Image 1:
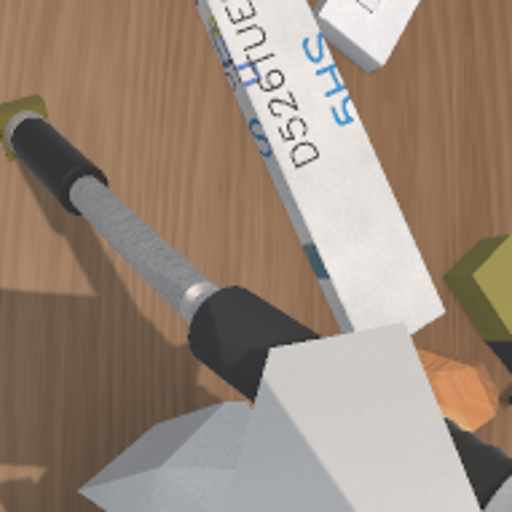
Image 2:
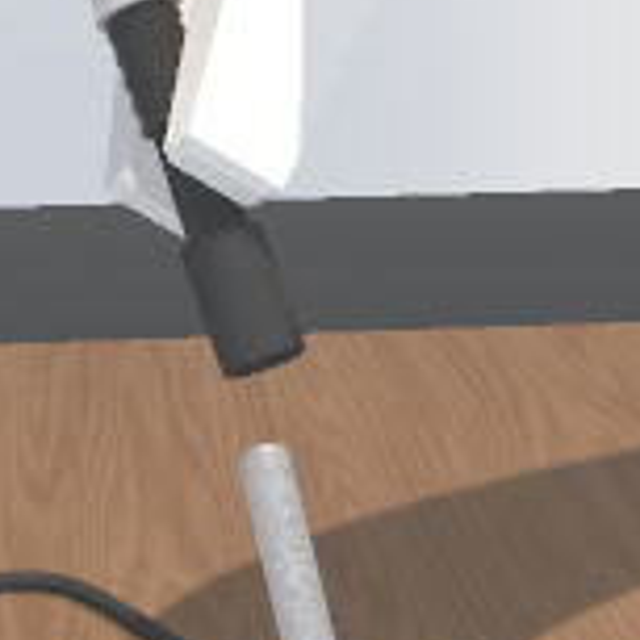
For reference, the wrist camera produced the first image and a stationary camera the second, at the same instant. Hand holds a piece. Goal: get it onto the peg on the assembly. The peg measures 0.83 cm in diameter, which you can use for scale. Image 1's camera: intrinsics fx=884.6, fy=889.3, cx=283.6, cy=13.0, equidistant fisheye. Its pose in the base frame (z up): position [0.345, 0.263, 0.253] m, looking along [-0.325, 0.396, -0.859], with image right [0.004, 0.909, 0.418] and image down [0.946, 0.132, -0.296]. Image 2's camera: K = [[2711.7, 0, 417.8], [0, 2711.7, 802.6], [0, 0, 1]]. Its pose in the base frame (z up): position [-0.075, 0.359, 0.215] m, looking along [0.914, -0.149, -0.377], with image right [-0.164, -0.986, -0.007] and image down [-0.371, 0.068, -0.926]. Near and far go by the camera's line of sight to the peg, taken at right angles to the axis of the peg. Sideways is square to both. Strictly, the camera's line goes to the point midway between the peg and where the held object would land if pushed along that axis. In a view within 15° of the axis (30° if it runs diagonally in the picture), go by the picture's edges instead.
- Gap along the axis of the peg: 12.4 mm
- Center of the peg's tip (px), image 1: (204, 306)
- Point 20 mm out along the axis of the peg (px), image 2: (232, 325)
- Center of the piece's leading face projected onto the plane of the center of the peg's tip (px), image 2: (283, 440)
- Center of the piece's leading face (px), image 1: (223, 325)
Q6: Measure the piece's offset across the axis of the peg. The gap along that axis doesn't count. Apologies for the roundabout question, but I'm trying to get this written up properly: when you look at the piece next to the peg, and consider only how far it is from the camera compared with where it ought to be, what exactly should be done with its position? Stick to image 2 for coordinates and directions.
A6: Move it farther from the camera
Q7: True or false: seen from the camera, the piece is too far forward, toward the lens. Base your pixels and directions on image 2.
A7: True
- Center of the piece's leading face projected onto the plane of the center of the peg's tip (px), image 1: (189, 293)
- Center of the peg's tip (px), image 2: (261, 447)
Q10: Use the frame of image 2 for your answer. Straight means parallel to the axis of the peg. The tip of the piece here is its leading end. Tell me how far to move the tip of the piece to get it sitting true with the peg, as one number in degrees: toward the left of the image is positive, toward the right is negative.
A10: 6°
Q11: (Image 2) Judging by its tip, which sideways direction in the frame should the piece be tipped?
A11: Left
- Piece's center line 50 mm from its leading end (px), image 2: (158, 65)
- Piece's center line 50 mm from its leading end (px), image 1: (457, 481)
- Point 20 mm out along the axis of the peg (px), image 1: (262, 359)
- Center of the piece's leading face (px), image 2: (265, 363)
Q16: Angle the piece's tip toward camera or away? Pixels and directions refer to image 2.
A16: toward
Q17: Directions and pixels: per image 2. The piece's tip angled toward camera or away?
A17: away
